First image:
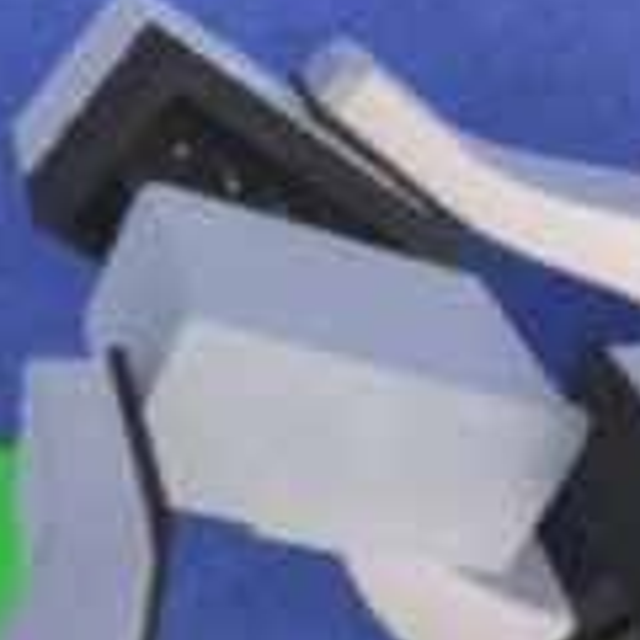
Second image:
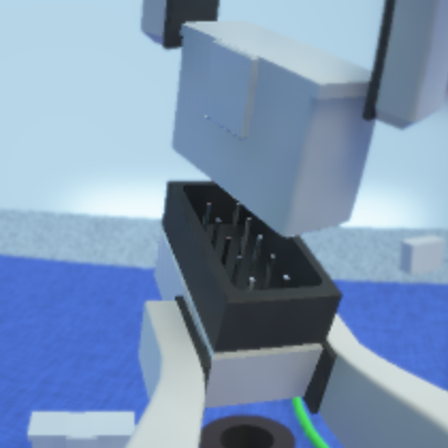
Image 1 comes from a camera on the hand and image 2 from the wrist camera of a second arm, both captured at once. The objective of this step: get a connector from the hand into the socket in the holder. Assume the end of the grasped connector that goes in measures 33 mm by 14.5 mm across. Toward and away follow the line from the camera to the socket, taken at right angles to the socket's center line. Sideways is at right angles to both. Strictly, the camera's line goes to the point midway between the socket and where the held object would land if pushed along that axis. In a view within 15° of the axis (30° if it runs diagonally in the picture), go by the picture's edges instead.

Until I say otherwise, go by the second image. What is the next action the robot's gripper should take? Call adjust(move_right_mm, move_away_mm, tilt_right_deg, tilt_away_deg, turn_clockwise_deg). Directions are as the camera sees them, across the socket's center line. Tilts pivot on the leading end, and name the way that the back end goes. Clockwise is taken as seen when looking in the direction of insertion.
adjust(0.2, 0.1, 0, 0, 16)
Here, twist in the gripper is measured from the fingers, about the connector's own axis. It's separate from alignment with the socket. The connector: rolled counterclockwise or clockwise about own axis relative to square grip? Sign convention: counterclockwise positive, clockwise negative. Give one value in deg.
-16.6
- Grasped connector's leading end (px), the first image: x=288, y=303
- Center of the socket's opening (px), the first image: x=265, y=251
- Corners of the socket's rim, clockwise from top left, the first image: x=174, y=88, x=445, y=275, x=342, y=392, x=67, y=222
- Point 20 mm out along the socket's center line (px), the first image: x=323, y=369
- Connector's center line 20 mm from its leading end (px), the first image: x=351, y=438
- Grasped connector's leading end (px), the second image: x=255, y=181
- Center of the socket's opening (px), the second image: x=246, y=229
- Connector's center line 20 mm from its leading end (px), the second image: x=275, y=63
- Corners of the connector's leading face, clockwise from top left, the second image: x=168, y=147, x=233, y=139, x=353, y=222, x=283, y=240
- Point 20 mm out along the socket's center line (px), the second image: x=267, y=119
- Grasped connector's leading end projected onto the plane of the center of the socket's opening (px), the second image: x=245, y=229
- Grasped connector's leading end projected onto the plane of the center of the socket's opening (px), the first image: x=263, y=252
